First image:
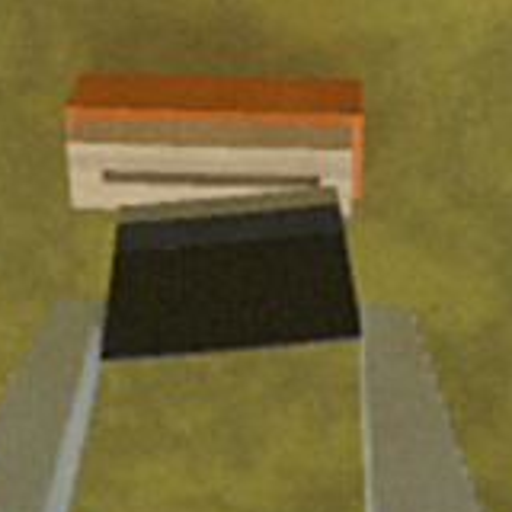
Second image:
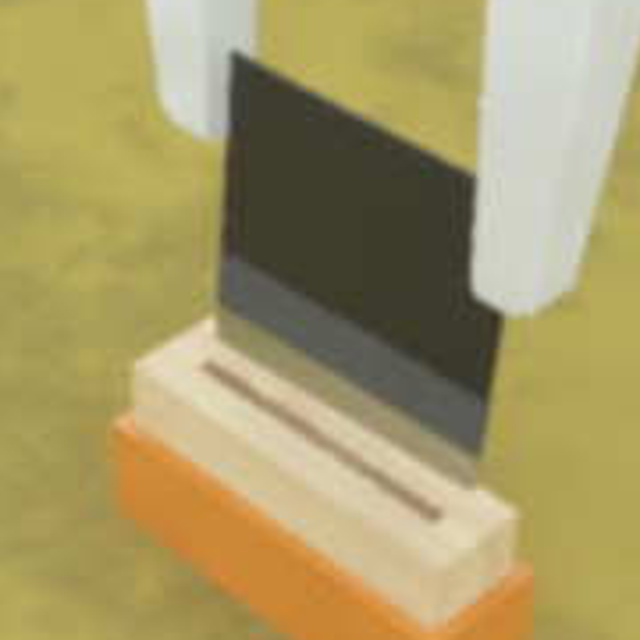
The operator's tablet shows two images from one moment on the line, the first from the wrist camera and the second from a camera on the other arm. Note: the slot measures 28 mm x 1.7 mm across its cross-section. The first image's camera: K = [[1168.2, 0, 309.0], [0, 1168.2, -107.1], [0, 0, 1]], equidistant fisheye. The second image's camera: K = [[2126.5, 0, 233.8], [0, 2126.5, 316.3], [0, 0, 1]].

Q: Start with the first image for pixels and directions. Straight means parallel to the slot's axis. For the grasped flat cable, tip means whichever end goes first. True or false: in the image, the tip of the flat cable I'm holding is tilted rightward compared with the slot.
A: False
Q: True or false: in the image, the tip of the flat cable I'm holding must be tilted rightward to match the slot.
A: True
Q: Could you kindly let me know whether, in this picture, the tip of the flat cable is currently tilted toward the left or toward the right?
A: The tip is tilted toward the left.
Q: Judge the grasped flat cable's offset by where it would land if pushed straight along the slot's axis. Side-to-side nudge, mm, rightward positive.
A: -3 mm
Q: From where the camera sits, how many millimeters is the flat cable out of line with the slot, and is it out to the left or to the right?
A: 3 mm, to the right
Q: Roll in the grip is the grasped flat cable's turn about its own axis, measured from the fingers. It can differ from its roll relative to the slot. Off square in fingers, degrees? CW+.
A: -6°
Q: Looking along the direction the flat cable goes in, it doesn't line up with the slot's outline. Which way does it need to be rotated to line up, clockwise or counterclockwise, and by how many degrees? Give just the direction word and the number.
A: clockwise 6
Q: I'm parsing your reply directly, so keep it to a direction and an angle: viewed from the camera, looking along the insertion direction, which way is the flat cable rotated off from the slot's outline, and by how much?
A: counterclockwise 6°
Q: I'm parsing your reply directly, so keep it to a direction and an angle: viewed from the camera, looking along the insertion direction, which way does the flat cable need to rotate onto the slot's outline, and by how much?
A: clockwise 6°
